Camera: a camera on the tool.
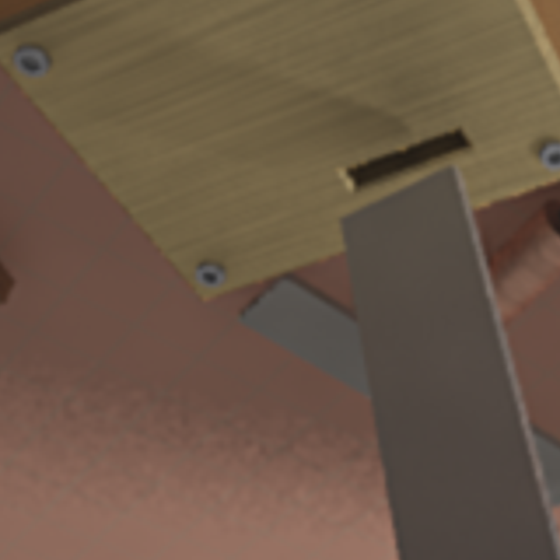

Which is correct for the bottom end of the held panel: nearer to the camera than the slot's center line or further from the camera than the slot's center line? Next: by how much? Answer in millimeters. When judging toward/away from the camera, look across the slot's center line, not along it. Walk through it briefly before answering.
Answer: Leading end at [400, 196], slot at [406, 160]
Gap along the axis ≈ 6.5 mm
Pushed straight in, it lands at [403, 166]
Its miss has a component of 5.4 px further from the camera
Scale that way ≈ 5.88 px/mm
Offset = 5.4 / 5.88 = 0.9 mm
So: further, 0.9 mm
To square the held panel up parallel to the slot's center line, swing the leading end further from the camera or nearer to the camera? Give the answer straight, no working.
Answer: further
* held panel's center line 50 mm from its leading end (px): [474, 533]
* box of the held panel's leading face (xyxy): [339, 162, 461, 228]
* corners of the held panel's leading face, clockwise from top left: [339, 217], [452, 162], [461, 174], [349, 228]
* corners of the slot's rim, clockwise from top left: [343, 172], [459, 130], [469, 148], [354, 189]
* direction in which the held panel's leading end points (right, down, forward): [-0.23, -0.75, 0.62]
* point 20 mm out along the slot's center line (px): [394, 259]
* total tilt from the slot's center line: 14 degrees
